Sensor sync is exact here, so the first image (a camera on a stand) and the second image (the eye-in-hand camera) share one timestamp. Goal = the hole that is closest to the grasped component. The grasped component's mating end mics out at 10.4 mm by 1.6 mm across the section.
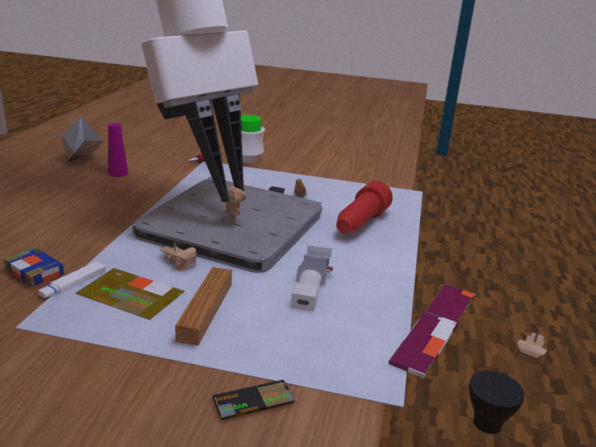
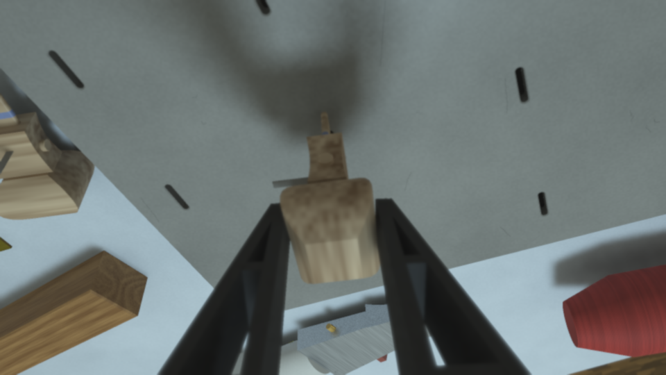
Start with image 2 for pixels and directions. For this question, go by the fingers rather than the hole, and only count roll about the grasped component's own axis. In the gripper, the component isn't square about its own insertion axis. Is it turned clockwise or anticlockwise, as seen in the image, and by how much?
anticlockwise, 5°
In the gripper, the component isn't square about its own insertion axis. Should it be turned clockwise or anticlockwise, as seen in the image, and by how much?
clockwise, 5°
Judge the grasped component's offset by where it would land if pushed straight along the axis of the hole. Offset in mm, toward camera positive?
6.7 mm
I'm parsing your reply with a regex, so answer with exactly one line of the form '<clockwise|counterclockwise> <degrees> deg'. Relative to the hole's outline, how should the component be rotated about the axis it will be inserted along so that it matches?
counterclockwise 15 deg
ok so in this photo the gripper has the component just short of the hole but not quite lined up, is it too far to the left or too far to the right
too far to the left
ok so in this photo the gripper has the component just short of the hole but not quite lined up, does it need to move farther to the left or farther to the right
farther to the right
